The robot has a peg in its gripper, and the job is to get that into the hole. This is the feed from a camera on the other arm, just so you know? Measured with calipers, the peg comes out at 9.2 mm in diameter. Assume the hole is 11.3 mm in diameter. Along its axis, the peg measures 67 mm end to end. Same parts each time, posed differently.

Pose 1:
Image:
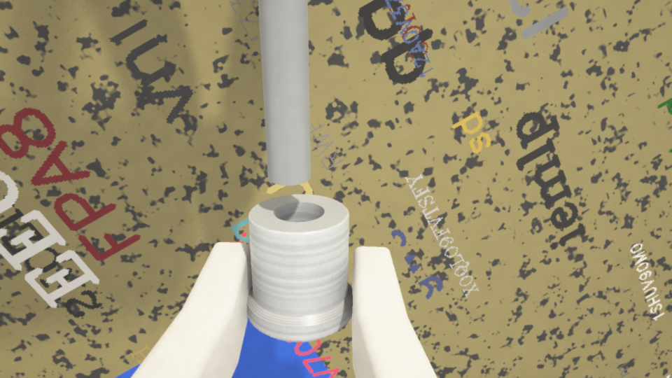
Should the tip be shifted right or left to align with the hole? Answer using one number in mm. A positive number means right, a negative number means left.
1.9
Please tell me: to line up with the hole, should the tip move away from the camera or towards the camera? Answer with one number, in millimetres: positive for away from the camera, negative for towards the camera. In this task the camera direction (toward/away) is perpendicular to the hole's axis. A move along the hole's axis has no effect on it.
0.2
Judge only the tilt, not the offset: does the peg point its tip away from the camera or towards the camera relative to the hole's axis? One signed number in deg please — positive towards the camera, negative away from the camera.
-3
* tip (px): (289, 177)
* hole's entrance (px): (299, 211)
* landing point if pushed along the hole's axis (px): (290, 212)

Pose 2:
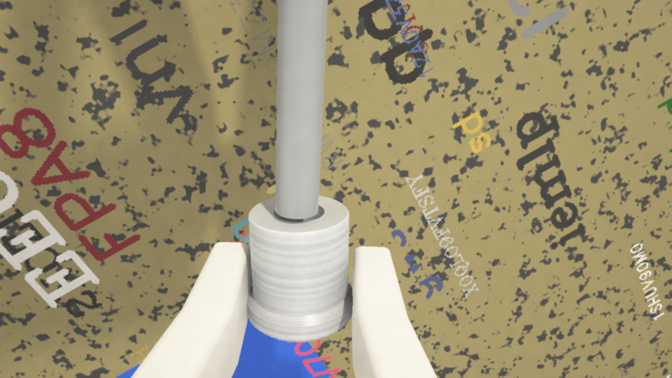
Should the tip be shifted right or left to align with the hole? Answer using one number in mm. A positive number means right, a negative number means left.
0.5
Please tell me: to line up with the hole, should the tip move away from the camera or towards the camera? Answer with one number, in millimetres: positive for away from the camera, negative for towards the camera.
2.8
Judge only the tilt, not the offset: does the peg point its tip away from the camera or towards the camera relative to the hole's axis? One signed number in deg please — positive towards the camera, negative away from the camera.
0
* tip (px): (296, 210)
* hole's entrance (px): (299, 211)
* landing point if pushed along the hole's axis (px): (296, 216)

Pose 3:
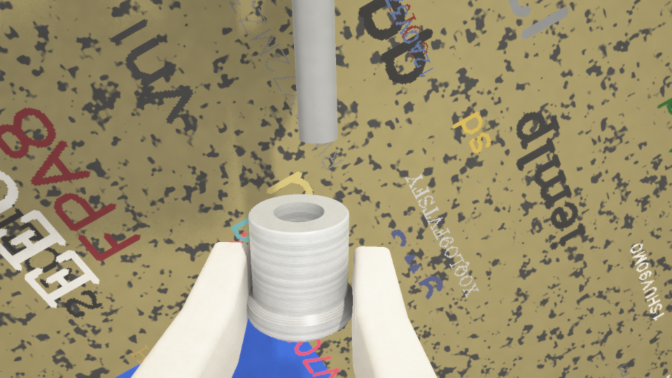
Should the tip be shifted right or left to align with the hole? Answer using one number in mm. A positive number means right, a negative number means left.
-4.6
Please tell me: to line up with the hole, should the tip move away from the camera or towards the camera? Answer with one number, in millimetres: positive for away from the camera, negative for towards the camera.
-12.4
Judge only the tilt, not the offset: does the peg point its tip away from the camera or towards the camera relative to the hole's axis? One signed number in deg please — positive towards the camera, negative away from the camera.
0
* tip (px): (318, 138)
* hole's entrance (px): (299, 211)
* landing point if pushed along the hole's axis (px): (318, 191)

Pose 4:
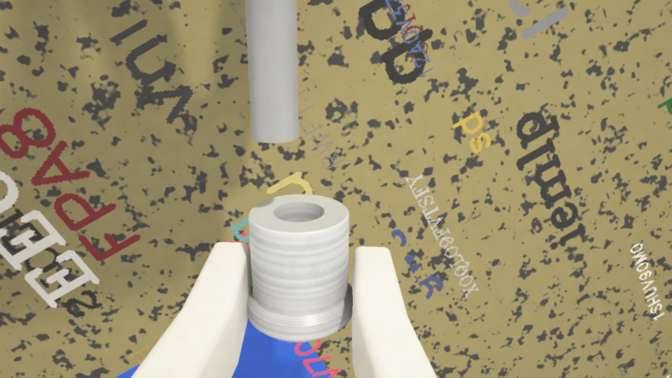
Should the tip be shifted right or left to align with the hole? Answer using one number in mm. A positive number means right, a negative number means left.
4.5
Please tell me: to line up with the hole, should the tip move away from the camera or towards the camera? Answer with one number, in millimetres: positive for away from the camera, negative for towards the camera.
5.3
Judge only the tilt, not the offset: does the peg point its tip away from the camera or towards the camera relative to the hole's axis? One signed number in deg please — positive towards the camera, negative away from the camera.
0
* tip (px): (275, 136)
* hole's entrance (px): (299, 211)
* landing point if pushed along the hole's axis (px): (278, 222)

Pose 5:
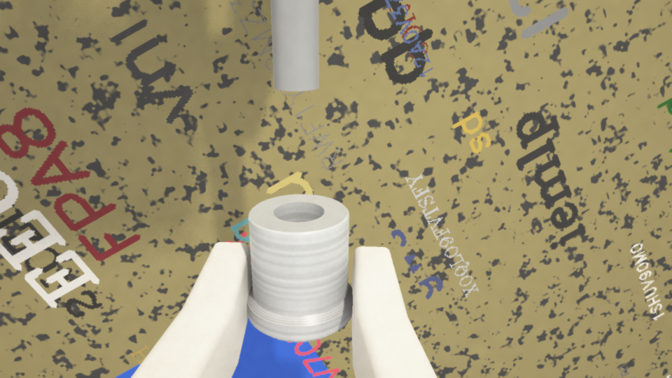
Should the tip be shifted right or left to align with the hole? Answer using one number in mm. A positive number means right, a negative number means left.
0.0
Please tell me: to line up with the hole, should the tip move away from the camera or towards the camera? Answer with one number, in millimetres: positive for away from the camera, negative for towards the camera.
0.0
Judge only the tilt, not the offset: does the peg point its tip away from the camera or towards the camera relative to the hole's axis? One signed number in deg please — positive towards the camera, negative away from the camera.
0
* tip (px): (296, 87)
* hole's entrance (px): (299, 211)
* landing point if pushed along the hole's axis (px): (299, 211)

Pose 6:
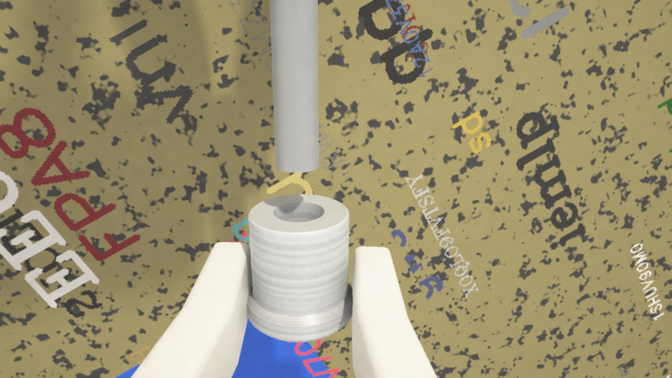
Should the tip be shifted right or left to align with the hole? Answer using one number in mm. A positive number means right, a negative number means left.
0.2
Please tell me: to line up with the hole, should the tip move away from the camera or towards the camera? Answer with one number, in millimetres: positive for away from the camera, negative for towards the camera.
0.0
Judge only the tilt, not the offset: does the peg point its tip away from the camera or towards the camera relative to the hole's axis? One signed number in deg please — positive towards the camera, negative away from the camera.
0
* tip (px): (297, 165)
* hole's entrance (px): (299, 211)
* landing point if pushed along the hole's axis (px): (298, 211)

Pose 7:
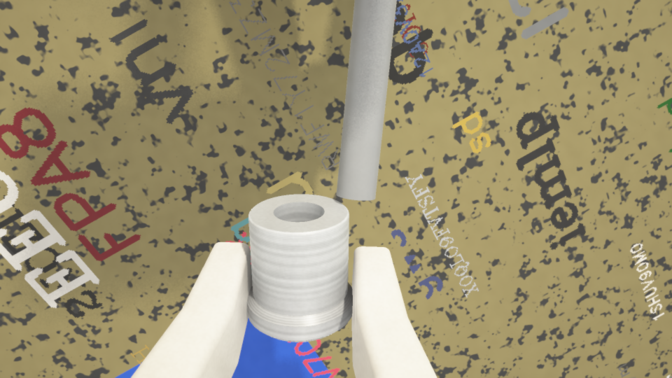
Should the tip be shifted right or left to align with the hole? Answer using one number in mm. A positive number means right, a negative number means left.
-12.8
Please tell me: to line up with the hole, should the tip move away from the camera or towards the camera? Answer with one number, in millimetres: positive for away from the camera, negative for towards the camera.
-6.5
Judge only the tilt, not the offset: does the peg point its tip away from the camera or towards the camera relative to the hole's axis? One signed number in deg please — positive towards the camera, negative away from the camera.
10
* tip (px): (355, 196)
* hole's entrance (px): (299, 211)
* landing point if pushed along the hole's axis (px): (355, 200)

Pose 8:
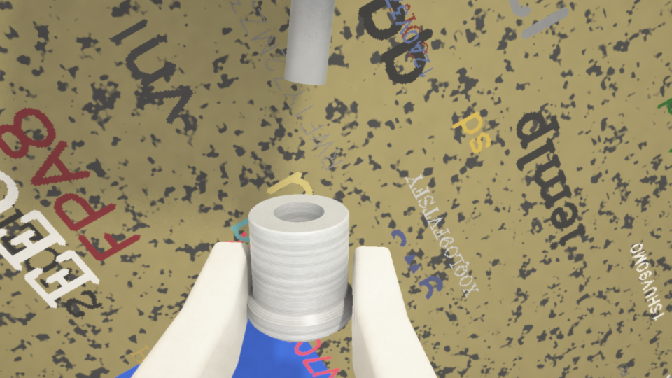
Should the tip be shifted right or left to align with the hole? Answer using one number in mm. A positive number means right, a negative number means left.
-1.8
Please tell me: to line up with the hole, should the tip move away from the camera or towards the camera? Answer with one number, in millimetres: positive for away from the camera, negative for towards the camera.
-10.0
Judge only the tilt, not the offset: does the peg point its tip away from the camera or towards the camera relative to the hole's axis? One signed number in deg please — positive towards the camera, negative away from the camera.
0
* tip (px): (304, 80)
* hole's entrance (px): (299, 211)
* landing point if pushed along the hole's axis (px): (306, 195)
